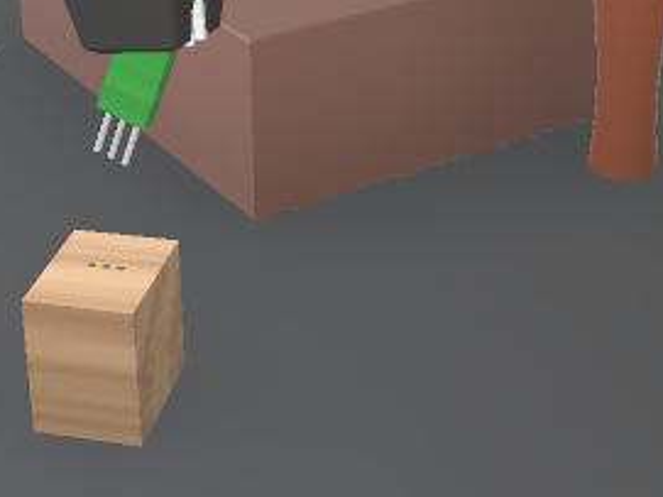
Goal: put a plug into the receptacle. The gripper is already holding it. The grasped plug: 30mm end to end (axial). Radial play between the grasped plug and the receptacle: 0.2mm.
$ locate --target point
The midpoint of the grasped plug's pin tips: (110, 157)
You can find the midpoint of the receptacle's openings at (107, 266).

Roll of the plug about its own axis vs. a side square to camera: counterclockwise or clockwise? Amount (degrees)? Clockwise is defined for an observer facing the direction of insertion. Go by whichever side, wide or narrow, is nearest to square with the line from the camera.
Can't tell exactly from this view: somewhere between 28.0° clockwise and 2.0° counterclockwise. I'd look again from closer, or from another side.

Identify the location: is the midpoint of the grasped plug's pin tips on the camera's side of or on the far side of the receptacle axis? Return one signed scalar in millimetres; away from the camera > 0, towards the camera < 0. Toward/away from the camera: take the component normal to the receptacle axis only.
-2.1

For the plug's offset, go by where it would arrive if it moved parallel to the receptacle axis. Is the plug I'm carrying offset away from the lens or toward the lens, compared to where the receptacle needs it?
It's offset toward the lens.

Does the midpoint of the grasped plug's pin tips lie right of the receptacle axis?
yes

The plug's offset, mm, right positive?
1.8 mm

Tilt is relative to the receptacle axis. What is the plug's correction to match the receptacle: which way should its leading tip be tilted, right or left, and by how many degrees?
Right, 20.5 degrees

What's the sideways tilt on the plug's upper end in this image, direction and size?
Right, 20.5°

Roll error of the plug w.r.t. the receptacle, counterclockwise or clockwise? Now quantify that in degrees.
Unclear from this view: somewhere between 17.0° clockwise and 13.0° counterclockwise. A closer look or another angle would help.

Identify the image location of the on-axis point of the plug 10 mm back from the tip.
(129, 101)

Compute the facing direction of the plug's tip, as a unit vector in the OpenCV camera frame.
[-0.32, 0.90, 0.31]

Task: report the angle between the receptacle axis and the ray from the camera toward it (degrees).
60.3

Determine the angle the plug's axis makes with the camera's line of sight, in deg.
65.9

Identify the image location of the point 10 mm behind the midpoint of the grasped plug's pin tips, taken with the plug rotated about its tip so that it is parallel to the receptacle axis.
(106, 99)

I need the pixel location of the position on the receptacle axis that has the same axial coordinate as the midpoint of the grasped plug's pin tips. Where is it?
(99, 152)

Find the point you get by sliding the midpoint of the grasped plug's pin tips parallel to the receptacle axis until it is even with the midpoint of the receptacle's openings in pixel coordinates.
(118, 271)
